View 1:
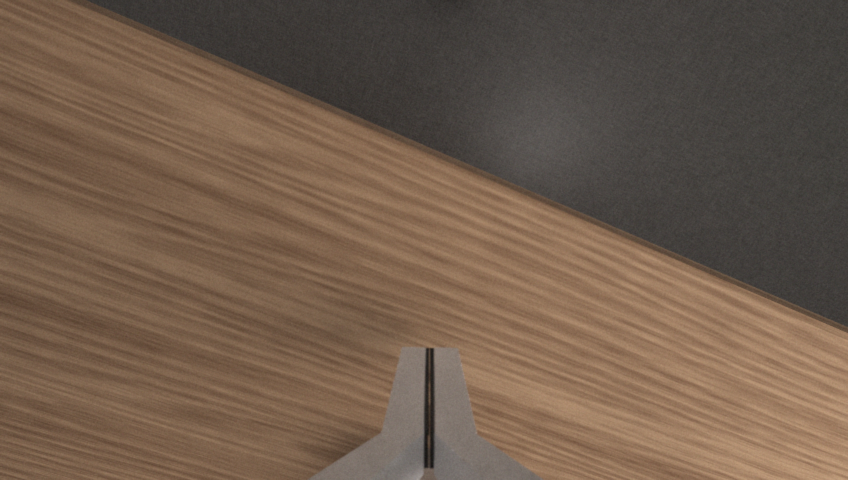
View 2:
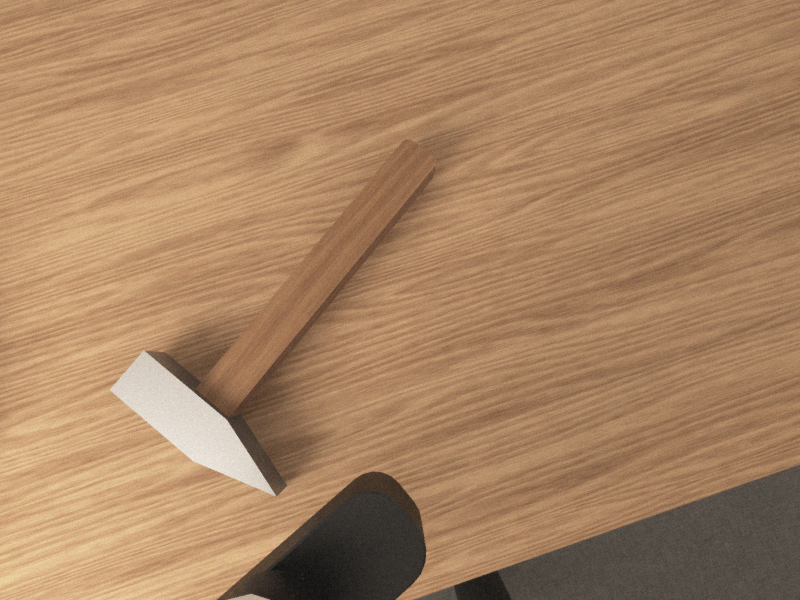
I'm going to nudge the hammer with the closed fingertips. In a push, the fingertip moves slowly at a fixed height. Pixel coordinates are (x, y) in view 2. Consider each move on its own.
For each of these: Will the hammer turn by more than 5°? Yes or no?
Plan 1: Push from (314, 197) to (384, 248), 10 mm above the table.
Yes
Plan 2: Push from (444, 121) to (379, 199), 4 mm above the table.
No
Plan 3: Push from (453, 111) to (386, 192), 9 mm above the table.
No
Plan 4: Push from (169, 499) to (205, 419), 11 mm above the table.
No
